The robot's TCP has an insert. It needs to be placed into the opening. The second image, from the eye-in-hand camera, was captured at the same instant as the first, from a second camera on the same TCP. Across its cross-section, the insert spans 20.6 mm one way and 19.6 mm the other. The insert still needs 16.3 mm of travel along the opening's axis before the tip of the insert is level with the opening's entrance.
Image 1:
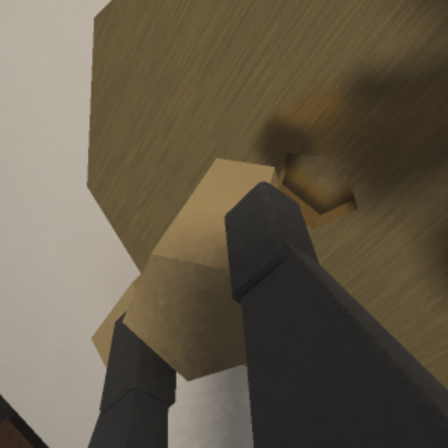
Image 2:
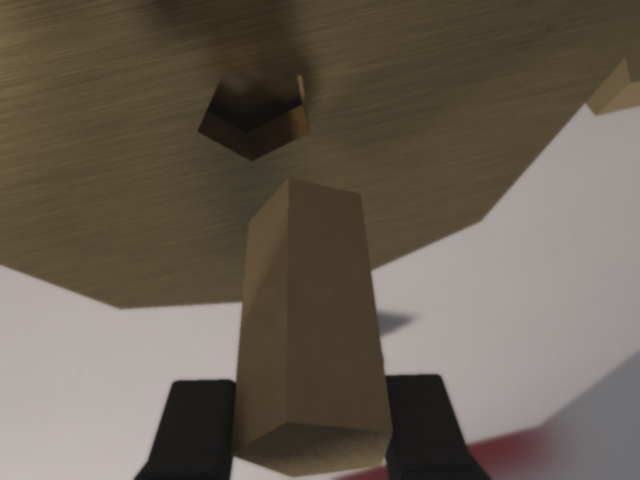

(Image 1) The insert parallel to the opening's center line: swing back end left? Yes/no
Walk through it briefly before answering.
Tip at (241, 199)
30 mm back along its center line: (209, 276)
If it were straight, that would be at (172, 276)
The difference has a component of 37.5 px right
At about 5.72 px/mm, that's 37.5 / 5.72 = 6.6 mm
Its back end leans asin(6.6 / 30) = 13° that way, so its tip points left
Answer: yes
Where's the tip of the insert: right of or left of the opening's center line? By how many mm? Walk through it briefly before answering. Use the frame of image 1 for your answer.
Tip at (241, 199), opening at (313, 189)
Gap along the axis ≈ 16.3 mm
Pushed straight in, it lands at (265, 172)
Its miss has a component of 49.3 px left
Scale that way ≈ 4.0 px/mm
Offset = 49.3 / 4.0 = 12.3 mm
Answer: left, 12.3 mm
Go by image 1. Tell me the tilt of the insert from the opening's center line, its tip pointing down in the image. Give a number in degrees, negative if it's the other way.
3
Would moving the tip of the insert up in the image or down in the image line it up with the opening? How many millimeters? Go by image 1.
down, 2.2 mm
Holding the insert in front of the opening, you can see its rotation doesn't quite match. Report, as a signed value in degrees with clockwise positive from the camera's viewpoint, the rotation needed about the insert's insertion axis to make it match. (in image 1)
-7 degrees
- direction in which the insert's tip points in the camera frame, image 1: [0.25, -0.26, 0.93]
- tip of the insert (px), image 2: (309, 221)
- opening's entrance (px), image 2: (257, 117)
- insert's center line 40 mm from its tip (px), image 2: (316, 451)
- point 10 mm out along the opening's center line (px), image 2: (266, 157)
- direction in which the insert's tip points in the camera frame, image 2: [-0.03, -0.75, 0.66]
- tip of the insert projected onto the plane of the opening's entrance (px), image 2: (292, 156)
